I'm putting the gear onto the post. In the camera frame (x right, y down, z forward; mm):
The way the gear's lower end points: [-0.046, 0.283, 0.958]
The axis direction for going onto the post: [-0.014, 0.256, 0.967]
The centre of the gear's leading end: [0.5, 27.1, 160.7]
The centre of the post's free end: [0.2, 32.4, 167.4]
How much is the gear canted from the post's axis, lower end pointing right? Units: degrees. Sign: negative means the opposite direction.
-2

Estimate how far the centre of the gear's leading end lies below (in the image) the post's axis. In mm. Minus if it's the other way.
-3.4

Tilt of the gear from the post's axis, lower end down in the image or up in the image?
down
